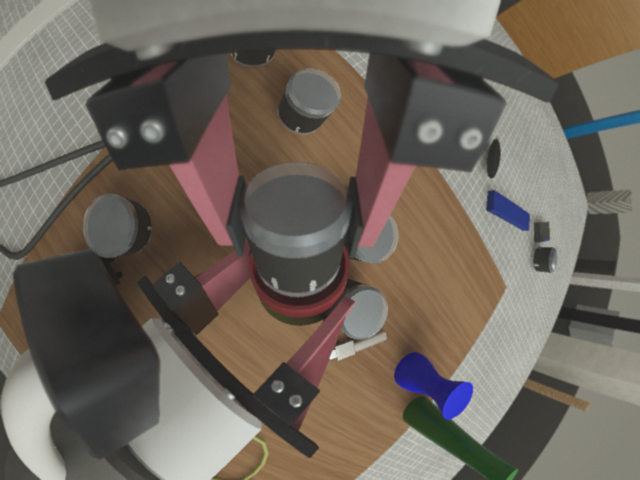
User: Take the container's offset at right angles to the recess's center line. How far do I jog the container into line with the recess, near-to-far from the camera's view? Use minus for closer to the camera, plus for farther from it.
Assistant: +2 mm
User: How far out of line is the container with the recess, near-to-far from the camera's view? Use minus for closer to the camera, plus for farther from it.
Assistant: -2 mm
